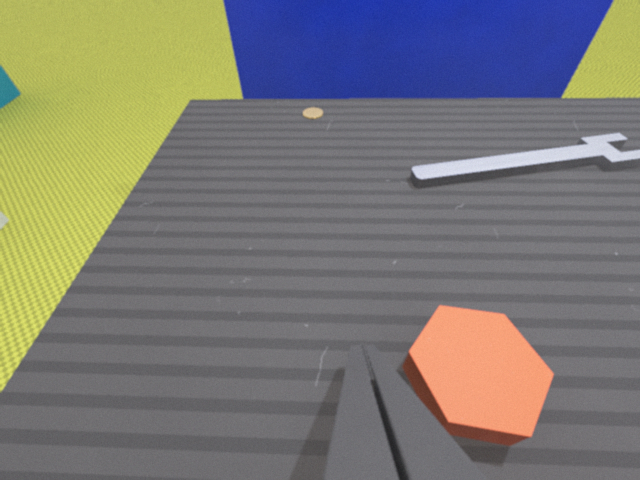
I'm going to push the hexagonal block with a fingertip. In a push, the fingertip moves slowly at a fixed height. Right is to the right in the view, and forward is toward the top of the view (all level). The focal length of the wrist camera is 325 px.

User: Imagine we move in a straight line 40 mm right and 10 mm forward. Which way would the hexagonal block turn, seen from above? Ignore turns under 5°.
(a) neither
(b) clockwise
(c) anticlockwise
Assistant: b
